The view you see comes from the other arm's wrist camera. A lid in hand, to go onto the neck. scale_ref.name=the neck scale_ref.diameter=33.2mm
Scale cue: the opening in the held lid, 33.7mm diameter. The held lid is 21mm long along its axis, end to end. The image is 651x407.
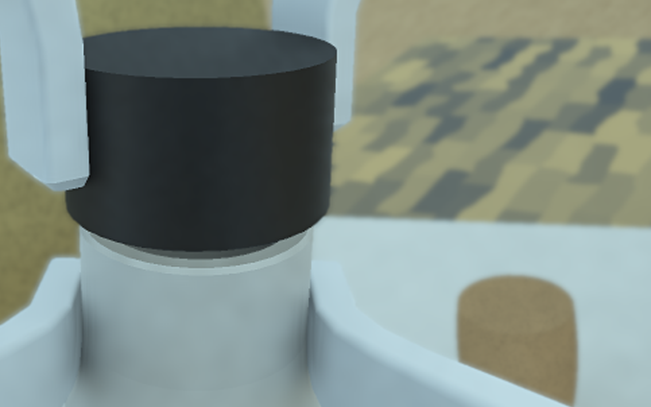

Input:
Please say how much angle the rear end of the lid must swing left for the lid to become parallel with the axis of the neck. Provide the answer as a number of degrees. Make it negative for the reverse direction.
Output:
-1.4

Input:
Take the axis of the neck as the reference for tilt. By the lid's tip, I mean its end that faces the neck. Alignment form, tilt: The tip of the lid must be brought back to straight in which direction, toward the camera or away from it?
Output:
The tip must be brought back 2.7° away from the camera.

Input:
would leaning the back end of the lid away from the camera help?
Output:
no
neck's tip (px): (196, 214)
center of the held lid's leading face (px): (197, 198)
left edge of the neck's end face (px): (84, 212)
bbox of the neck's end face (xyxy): [84, 173, 308, 268]
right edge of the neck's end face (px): (308, 217)
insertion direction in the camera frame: [-0.02, 0.94, 0.35]
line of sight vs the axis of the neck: 65.5°
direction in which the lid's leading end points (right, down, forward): [0.00, 0.95, 0.30]
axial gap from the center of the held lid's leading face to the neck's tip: 2.5 mm
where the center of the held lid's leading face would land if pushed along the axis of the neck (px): (197, 214)
